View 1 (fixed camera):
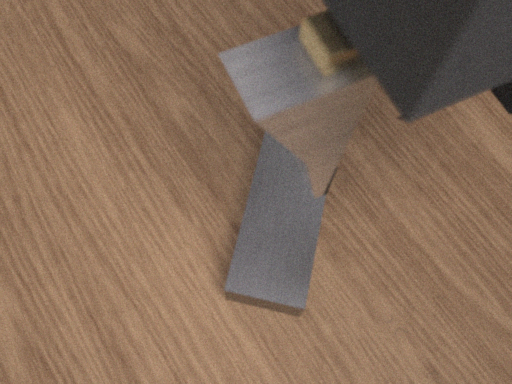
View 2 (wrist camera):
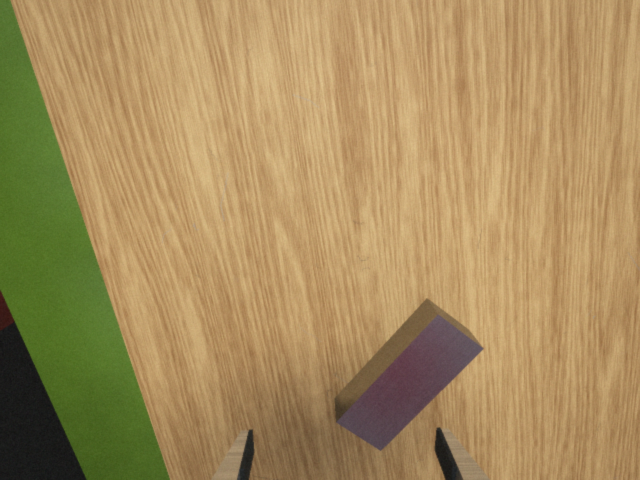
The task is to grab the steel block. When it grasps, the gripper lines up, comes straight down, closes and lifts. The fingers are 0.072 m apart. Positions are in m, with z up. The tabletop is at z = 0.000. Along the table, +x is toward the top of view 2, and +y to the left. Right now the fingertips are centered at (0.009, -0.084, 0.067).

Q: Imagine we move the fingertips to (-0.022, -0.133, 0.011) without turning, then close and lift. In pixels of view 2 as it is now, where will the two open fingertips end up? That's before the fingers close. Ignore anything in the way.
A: (359, 406) and (486, 404)

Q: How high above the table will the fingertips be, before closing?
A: 0.011 m

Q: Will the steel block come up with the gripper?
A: No.

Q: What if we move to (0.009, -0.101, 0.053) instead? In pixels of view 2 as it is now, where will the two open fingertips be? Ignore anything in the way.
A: (299, 414) and (465, 412)

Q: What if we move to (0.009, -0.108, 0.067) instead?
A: (313, 439) and (494, 437)

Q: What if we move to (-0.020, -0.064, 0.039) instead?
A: (225, 445) and (372, 444)

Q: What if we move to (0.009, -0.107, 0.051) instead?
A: (312, 411) and (475, 409)

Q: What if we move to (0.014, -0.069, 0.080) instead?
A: (205, 461) and (406, 459)
